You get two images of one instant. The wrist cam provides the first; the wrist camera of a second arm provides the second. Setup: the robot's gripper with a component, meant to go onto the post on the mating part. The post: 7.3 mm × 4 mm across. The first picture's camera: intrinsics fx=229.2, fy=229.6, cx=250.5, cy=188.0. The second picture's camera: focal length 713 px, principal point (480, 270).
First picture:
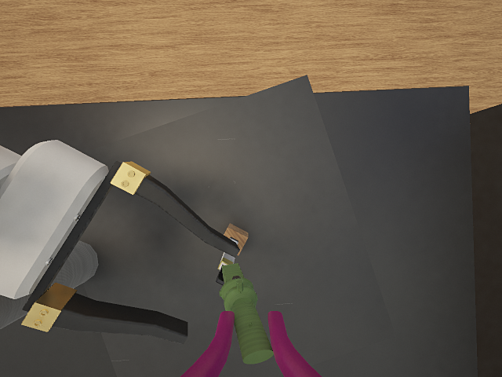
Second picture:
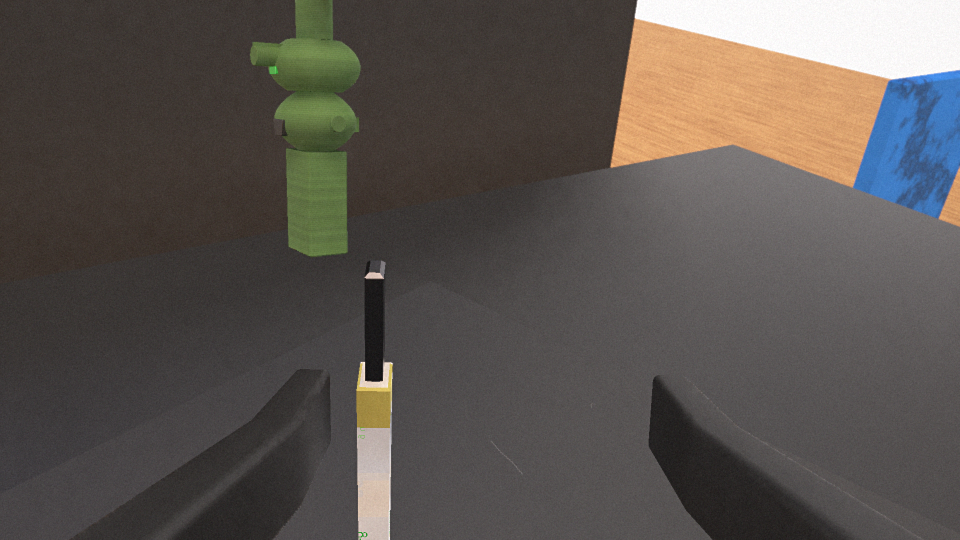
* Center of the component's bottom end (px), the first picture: (230, 269)
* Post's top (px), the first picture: (221, 282)
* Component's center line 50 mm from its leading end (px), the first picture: (245, 316)
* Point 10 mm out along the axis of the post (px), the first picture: (219, 288)
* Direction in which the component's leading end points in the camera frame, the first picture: [-0.23, -0.12, 0.96]
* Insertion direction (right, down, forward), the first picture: [0.00, -0.02, 1.00]
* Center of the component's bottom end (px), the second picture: (317, 250)
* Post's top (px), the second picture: (375, 266)
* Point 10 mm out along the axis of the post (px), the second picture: (375, 223)
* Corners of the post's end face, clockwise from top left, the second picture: (370, 260), (381, 260), (379, 272), (368, 272)
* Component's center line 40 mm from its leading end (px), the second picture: (314, 51)
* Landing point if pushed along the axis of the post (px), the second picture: (318, 261)
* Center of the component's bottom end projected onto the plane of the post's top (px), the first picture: (230, 268)
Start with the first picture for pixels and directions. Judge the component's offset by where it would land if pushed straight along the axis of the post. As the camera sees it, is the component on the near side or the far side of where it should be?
the near side
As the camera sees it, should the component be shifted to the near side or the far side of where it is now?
the far side
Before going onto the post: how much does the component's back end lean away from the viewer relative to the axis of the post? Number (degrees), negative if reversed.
+3
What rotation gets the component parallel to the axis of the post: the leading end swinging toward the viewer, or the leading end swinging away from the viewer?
Away
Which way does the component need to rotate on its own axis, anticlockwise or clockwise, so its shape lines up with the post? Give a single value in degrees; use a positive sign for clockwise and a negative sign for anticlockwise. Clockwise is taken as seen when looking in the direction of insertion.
+32
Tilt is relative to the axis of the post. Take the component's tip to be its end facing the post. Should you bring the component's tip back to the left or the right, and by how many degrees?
The right, 14°
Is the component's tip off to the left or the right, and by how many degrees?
The left, 14°
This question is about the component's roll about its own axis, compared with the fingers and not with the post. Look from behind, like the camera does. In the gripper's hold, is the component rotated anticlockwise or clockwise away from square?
It's rotated anticlockwise by 3 degrees.
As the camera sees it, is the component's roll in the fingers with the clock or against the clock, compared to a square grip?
against the clock
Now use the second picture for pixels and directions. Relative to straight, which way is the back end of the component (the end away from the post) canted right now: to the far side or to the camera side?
Far side
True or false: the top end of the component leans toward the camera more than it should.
False
